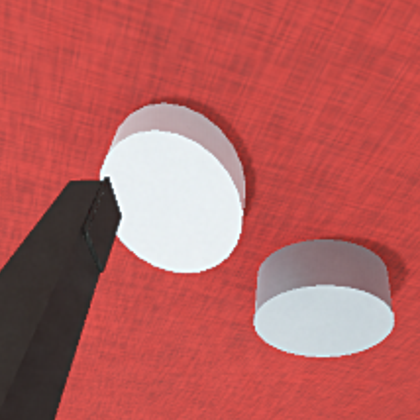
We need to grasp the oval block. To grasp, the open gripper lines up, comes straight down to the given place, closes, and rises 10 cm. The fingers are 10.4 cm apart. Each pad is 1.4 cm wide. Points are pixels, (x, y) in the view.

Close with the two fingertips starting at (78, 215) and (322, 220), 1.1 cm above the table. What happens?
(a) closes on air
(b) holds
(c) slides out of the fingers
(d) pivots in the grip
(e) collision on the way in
b
